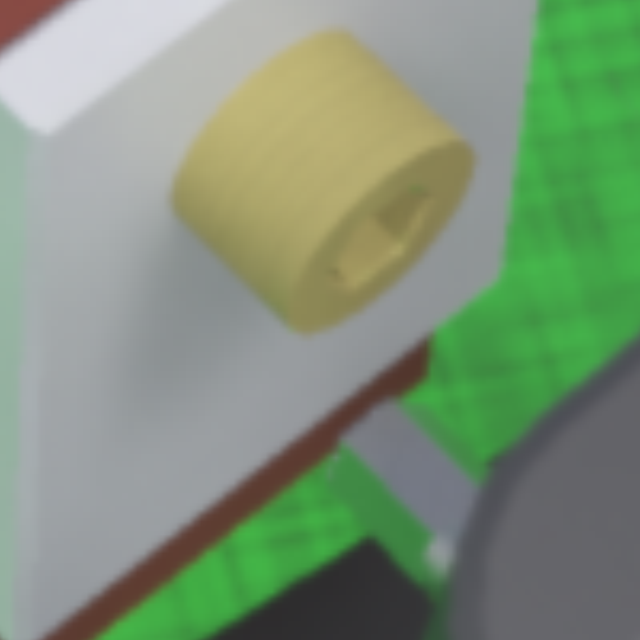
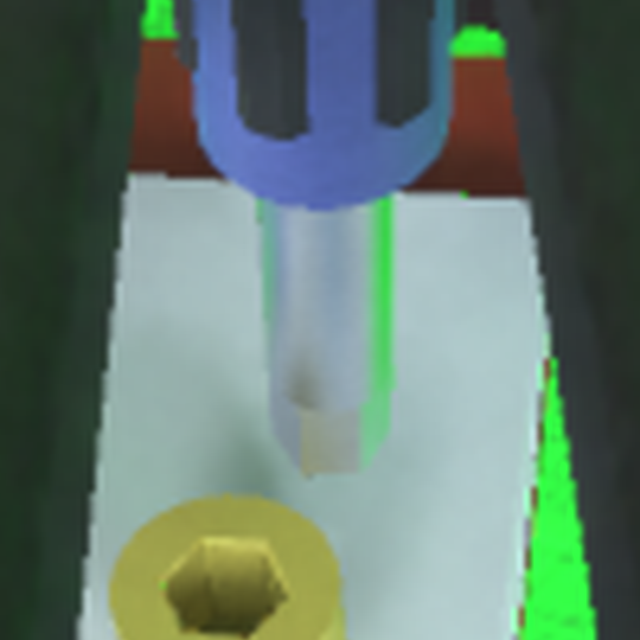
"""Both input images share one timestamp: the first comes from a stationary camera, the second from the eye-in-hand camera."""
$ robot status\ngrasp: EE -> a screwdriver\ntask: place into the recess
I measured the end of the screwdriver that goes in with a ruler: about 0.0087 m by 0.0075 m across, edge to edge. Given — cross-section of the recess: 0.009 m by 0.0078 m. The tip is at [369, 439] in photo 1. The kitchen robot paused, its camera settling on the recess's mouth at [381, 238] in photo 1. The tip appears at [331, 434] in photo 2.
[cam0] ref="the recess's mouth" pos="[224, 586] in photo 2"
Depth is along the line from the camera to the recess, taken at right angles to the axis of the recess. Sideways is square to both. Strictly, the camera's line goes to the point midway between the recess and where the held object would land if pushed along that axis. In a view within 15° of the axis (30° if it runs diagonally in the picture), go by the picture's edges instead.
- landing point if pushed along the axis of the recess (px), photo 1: [298, 369]
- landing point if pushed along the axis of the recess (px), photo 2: [336, 488]
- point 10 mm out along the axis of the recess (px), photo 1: [486, 340]
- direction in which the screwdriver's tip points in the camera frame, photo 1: [-0.60, -0.60, 0.53]

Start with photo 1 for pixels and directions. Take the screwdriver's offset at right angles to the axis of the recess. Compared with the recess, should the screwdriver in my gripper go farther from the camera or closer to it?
It should go closer to the camera.

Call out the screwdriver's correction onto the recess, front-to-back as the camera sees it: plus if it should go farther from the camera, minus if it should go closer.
-6.4 mm
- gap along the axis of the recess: 6.9 mm

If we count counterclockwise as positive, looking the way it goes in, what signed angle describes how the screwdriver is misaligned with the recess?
9°
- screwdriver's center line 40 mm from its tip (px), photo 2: [322, 78]
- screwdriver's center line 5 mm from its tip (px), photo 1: [418, 489]
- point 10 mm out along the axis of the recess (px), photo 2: [211, 509]
